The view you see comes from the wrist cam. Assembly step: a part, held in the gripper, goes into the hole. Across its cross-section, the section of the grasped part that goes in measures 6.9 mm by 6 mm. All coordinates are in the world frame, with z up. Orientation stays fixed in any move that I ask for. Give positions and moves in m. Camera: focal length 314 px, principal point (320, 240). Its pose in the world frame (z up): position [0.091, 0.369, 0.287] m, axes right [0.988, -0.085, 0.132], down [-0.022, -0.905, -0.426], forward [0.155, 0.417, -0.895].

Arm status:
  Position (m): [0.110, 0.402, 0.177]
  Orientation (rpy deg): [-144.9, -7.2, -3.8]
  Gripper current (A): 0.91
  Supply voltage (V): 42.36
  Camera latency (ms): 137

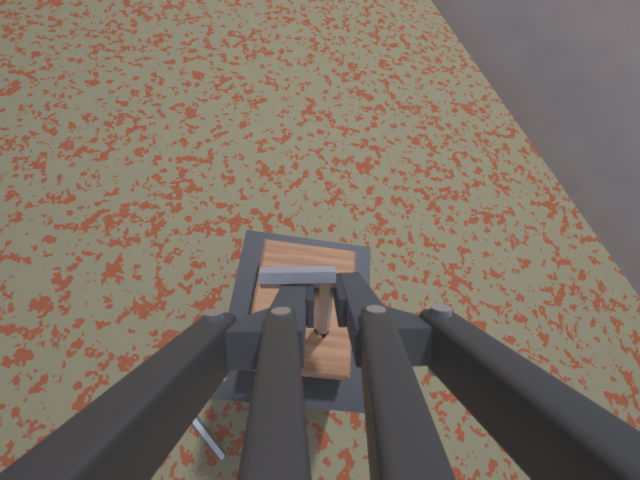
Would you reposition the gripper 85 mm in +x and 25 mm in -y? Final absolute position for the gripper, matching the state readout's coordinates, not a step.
[0.195, 0.377, 0.177]

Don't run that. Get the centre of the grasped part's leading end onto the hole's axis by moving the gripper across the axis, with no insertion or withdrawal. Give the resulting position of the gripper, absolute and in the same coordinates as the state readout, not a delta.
[0.110, 0.401, 0.177]
